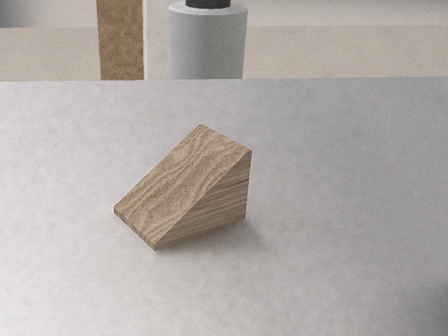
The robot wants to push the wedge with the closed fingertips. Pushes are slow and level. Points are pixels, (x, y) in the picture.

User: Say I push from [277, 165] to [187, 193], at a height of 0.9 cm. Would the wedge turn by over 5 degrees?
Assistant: No
